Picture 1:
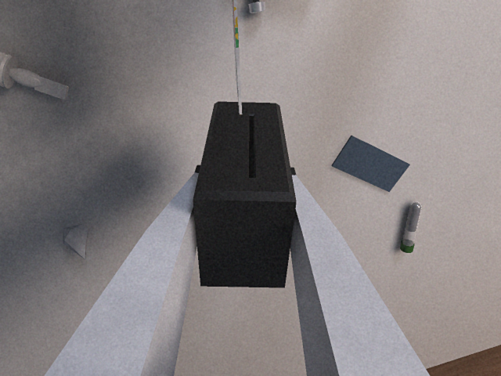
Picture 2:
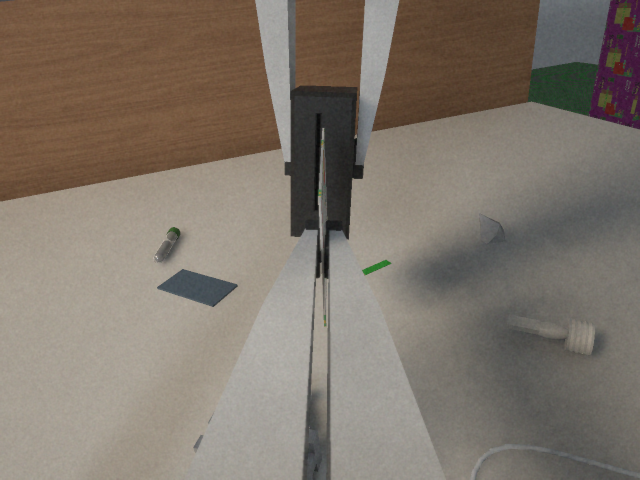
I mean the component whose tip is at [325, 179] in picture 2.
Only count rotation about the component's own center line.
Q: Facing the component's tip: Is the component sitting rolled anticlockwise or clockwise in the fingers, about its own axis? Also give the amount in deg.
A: 3° clockwise
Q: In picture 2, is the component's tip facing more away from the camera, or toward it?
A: Away
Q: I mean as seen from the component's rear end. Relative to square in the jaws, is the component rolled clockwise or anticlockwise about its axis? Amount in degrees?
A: 3° anticlockwise
